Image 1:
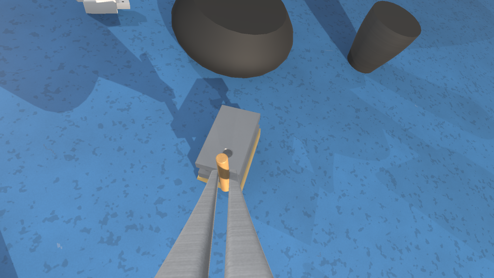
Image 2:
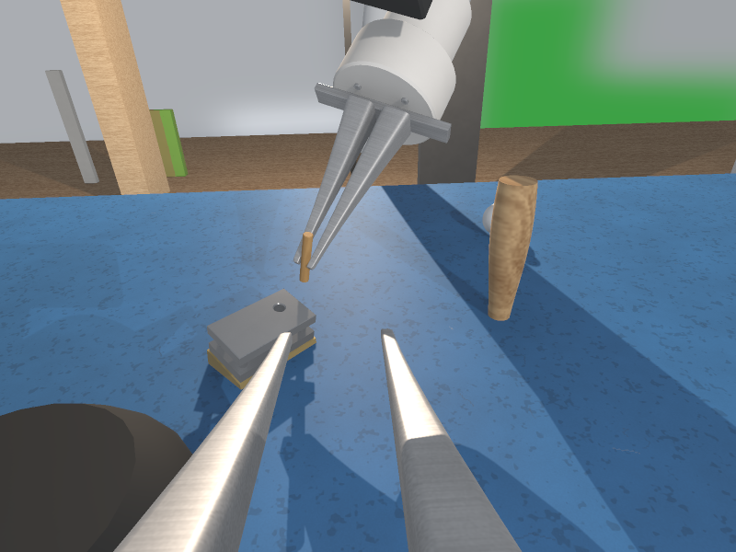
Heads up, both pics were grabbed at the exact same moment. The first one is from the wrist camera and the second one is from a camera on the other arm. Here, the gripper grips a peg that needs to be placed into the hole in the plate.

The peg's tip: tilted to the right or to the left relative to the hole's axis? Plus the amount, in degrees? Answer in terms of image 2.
0.0°
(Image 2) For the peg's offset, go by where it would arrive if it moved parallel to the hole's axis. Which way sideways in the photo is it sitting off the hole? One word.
right
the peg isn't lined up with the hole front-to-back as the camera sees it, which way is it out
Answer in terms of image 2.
back, away from the camera
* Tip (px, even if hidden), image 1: (225, 187)
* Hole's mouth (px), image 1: (227, 152)
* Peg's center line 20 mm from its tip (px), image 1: (223, 172)
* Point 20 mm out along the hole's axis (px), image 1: (225, 136)
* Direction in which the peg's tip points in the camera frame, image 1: [-0.01, 0.57, 0.82]
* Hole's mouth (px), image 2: (279, 307)
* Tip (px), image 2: (304, 279)
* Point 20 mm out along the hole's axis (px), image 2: (280, 282)
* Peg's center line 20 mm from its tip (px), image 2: (306, 255)
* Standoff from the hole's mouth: 3.9 mm
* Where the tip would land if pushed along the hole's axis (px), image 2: (303, 284)
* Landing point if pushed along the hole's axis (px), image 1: (226, 189)
